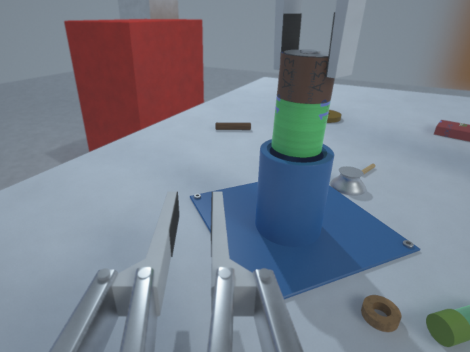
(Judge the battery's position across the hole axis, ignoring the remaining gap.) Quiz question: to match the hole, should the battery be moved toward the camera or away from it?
Toward it
